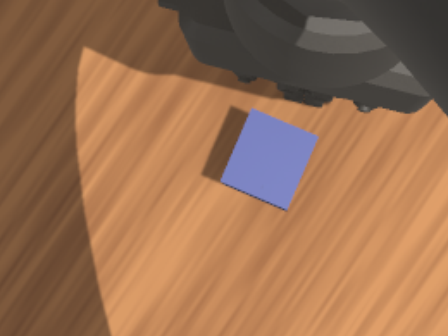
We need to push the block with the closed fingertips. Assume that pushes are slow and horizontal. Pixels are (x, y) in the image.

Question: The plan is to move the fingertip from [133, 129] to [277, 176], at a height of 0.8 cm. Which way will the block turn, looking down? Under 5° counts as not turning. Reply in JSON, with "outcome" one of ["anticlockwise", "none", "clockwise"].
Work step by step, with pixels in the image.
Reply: In the image, it goes mostly right.
The center of mass is at [269, 161].
The push's line passes below the center of mass.
Pushing right, below the center of mass, turns it counterclockwise.
Answer: {"outcome": "anticlockwise"}
